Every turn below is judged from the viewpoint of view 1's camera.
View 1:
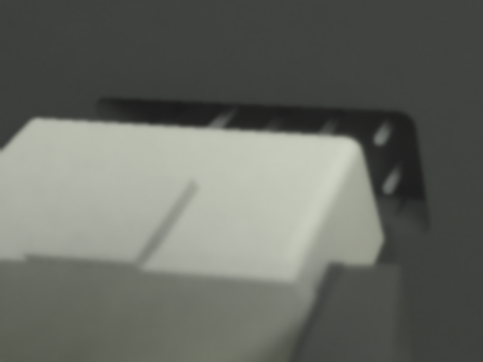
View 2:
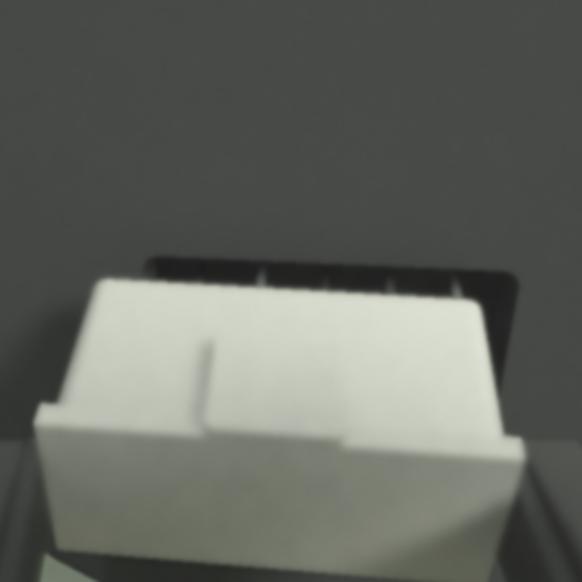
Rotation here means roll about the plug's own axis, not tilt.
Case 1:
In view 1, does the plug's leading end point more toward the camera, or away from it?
away

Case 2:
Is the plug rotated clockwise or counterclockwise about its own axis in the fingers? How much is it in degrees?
counterclockwise, 1 degree
